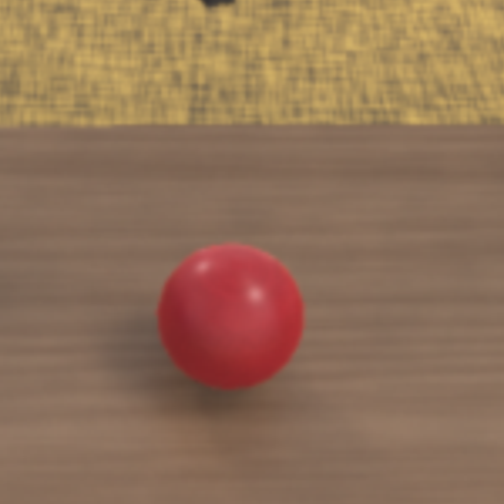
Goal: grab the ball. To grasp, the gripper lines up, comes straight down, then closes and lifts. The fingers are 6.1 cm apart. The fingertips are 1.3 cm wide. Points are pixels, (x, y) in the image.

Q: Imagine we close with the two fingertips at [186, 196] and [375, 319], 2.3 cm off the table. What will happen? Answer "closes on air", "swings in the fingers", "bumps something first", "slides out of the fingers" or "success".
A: slides out of the fingers
